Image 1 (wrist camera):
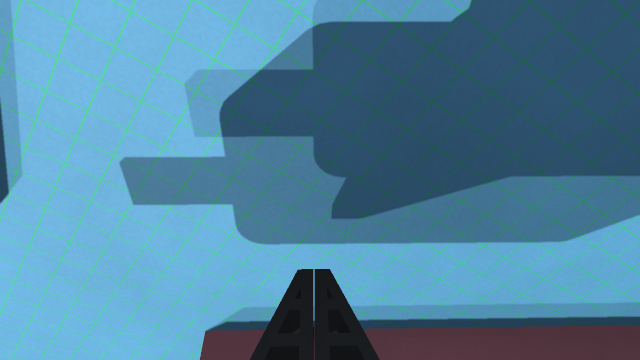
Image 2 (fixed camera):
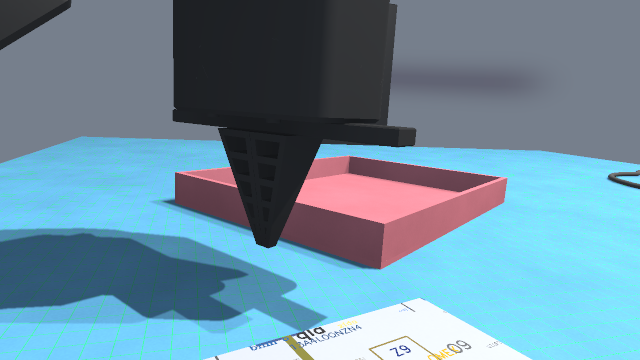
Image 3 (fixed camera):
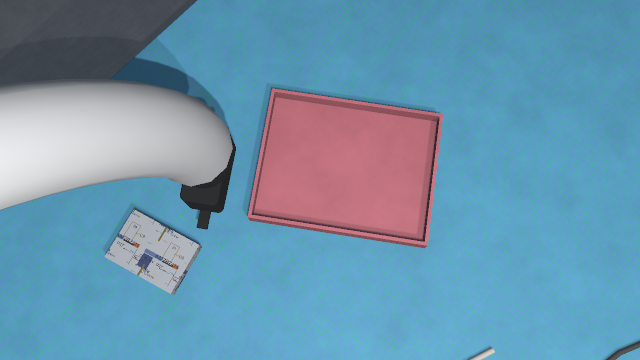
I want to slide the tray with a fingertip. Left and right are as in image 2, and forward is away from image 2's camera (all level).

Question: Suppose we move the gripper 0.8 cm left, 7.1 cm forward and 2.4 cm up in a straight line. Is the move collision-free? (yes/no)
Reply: yes
